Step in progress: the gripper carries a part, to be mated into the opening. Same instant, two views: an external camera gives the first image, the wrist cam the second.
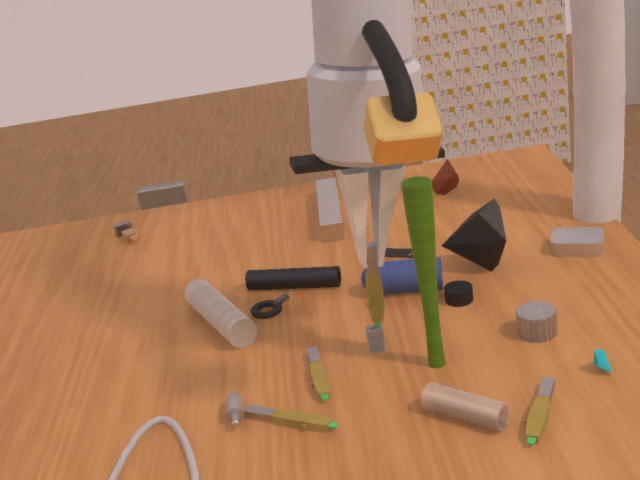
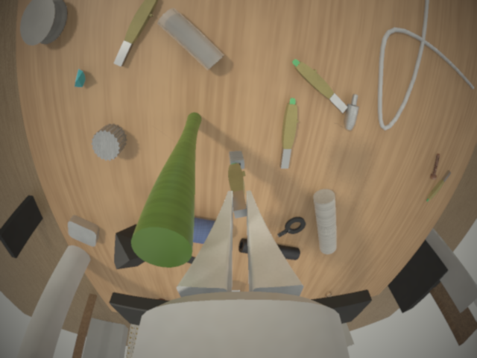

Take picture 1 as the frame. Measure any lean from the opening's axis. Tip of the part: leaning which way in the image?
Left
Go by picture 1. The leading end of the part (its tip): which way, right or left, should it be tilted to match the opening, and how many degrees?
Right, 2.0°
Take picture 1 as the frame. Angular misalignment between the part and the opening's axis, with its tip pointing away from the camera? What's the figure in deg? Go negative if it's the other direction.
+2.6
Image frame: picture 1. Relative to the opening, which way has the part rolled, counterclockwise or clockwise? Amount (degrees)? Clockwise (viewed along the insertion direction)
Hard to tell from this view: probably between 14.0° clockwise and 29.0° counterclockwise. I'd look again from closer, or from another side.
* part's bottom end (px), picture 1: (378, 326)
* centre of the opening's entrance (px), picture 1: (373, 327)
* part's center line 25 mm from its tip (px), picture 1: (375, 297)
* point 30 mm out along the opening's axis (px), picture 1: (368, 291)
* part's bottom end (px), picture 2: (234, 163)
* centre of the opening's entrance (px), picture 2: (237, 164)
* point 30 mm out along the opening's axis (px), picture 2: (241, 184)
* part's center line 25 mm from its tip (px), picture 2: (236, 178)
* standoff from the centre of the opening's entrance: 1.0 mm
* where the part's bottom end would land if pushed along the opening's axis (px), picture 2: (234, 163)
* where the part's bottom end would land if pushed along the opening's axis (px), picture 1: (378, 327)
